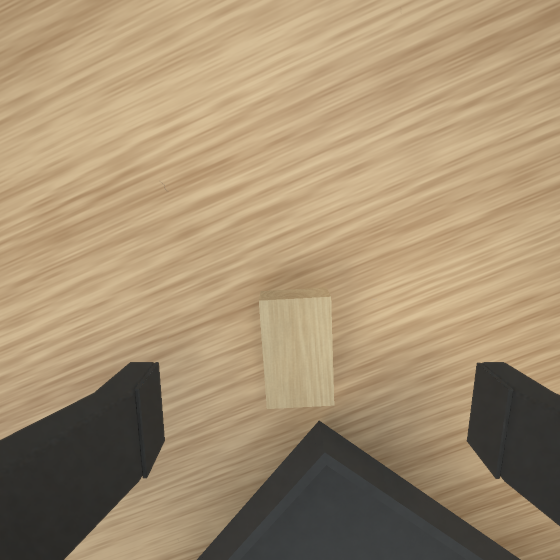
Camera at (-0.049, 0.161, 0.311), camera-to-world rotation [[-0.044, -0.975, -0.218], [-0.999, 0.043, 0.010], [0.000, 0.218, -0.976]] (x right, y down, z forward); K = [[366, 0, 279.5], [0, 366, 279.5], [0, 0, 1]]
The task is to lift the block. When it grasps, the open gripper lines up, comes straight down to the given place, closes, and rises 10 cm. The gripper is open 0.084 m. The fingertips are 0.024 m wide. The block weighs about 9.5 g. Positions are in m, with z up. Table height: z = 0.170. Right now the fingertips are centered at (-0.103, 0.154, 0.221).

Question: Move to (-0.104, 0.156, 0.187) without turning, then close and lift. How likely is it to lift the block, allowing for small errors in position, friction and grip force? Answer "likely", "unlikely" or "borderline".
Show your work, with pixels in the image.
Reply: Open fingertips: (186, 351) and (416, 352)
Their height above the table: 0.017 m
Way in: clear.
Between the pads: nothing. They close 0.003 m short of it.
Answer: unlikely

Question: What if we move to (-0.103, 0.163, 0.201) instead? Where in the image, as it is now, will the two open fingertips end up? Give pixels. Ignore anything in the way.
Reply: (152, 369) and (408, 369)

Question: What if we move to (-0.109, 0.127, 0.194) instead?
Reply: (264, 369) and (506, 370)

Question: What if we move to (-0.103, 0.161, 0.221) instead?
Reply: (133, 403) and (441, 403)

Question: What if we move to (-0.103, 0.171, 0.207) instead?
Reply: (120, 379) and (390, 380)

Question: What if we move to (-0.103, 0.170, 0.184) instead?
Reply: (149, 349) and (374, 349)
